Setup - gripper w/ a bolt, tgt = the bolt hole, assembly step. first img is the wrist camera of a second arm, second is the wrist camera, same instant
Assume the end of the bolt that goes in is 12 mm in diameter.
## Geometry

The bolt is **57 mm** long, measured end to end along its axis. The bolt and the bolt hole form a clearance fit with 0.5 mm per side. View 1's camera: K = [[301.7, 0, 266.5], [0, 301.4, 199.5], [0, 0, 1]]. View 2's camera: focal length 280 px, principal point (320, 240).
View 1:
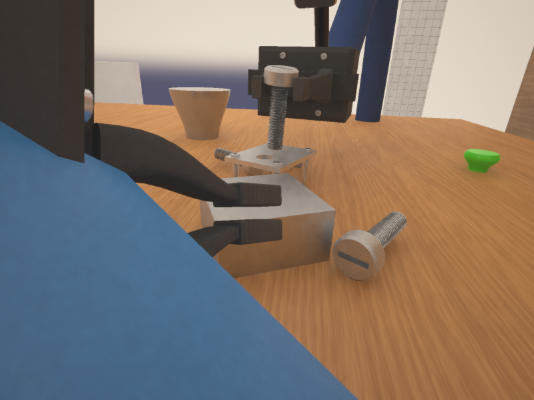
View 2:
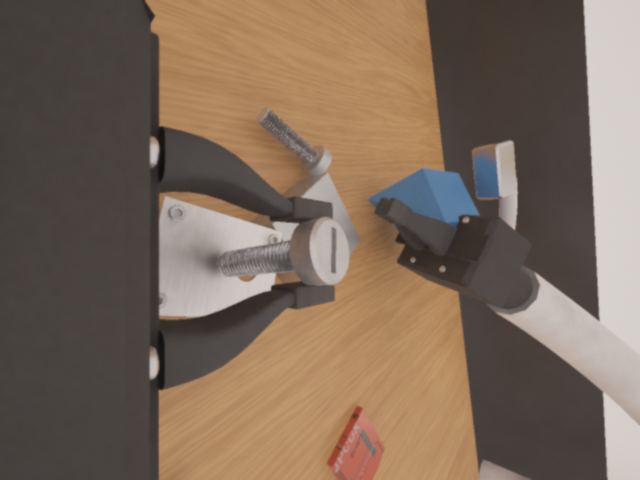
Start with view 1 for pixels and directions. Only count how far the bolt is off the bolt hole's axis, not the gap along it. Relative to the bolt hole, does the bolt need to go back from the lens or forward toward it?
Forward toward the lens, 10.9 mm.

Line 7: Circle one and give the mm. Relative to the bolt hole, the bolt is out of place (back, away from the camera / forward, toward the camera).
Back, away from the camera, 10.9 mm

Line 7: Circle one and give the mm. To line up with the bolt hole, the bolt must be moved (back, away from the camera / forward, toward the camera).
Forward, toward the camera, 10.9 mm

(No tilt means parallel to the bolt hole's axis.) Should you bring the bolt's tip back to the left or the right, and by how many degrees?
The right, 3°

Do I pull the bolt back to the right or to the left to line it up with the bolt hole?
left

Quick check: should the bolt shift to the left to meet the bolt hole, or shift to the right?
It should shift to the left.

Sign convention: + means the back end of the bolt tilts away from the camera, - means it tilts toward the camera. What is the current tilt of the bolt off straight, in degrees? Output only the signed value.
-10
